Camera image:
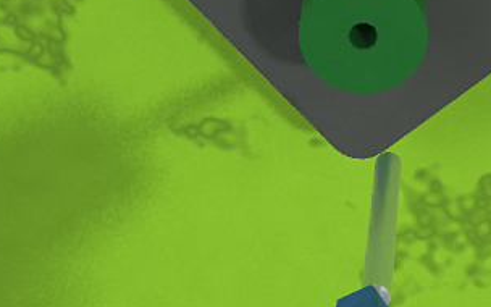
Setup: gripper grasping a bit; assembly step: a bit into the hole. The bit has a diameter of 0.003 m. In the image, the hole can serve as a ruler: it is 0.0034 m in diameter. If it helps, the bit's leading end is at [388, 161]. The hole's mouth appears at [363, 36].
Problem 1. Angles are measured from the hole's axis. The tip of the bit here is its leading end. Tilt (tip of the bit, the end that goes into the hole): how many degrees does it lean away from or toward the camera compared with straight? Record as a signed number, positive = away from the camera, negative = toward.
-2°
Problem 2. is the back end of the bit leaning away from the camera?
yes
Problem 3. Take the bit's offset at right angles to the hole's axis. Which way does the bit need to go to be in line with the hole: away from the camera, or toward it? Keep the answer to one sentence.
It needs to go toward the camera.
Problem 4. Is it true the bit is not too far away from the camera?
No
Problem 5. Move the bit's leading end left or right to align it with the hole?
Left
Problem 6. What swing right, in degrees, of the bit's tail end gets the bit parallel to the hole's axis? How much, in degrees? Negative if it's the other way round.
3
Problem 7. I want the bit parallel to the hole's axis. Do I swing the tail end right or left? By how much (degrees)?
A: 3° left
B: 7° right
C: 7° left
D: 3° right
D
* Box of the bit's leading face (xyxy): [375, 150, 401, 172]
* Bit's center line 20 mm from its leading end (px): [378, 268]
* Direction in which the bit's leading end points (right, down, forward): [0.02, -0.46, 0.89]
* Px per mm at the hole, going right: 8.6
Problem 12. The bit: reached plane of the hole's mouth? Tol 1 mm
No
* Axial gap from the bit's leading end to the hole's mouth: 0.0103 m
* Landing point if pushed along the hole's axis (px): [388, 117]
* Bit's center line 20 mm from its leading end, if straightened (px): [389, 263]
